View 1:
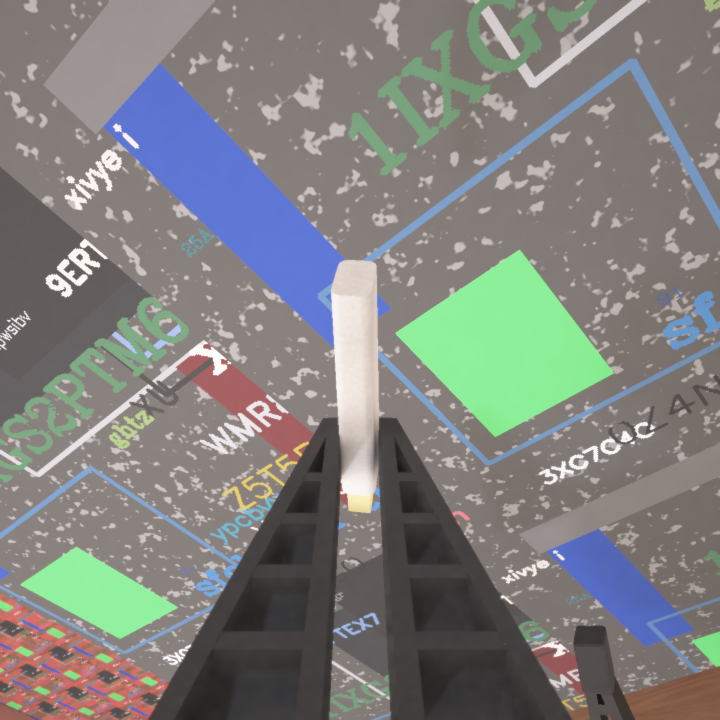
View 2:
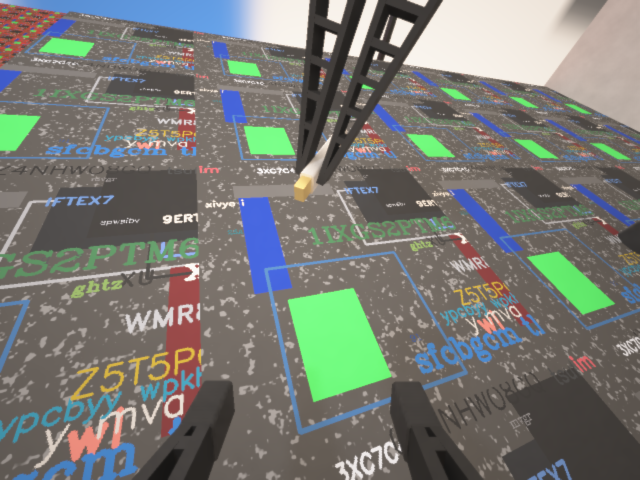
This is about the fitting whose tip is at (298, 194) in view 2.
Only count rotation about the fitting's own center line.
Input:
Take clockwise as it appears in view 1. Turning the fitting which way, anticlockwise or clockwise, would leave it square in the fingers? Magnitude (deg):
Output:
8° anticlockwise
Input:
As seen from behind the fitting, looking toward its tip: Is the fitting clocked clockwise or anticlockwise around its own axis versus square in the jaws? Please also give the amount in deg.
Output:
8° clockwise
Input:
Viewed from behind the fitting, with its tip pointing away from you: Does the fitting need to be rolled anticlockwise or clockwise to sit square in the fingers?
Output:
anticlockwise
